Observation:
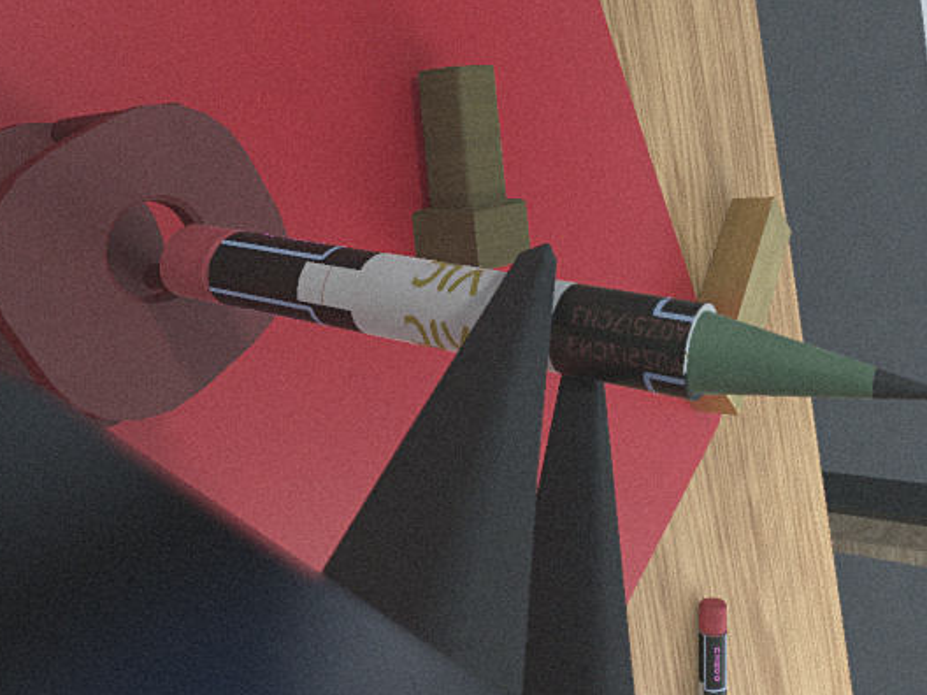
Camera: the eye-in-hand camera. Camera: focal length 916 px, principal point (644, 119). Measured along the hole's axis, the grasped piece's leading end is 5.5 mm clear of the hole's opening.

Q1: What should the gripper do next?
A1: Swing the grasped piece's back end 7 degrees toward the top of the picture and 7 degrees nearer to the camera, pivoting on its leading end. Shift the grasped piece 2 mm toward the top of the picture. Then slide it straight in.

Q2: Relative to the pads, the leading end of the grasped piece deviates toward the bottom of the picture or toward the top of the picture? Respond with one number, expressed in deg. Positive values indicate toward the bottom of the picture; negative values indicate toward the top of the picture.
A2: -17

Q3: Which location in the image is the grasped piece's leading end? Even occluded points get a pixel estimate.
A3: (187, 258)

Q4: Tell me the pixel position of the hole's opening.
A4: (159, 248)

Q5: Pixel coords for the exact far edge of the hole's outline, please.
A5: (203, 248)

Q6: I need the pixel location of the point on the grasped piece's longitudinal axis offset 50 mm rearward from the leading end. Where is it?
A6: (472, 310)

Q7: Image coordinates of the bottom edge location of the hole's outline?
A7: (155, 297)

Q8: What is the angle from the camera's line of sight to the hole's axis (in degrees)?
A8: 31 degrees

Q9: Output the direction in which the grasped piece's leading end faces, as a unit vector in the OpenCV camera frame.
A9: [-0.91, -0.06, 0.41]

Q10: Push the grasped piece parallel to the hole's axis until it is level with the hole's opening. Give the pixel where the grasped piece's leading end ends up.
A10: (164, 259)
